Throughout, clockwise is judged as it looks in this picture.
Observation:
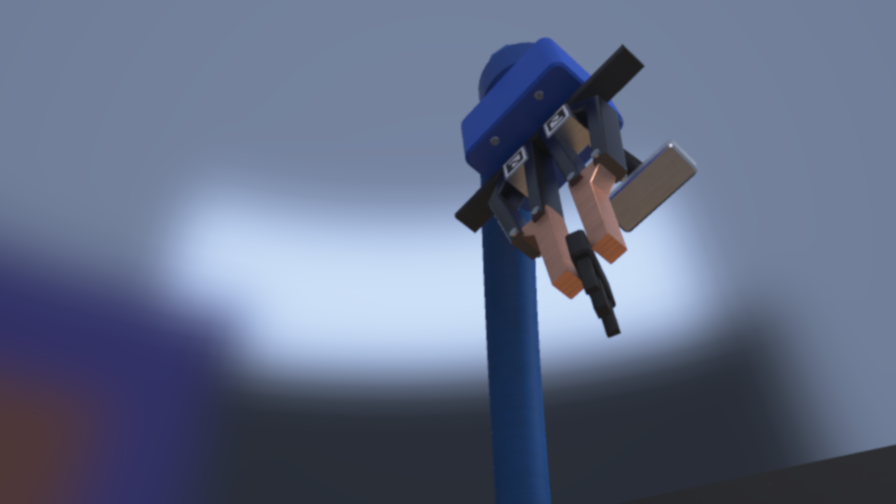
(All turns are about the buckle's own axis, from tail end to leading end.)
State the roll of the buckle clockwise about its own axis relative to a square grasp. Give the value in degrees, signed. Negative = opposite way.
22
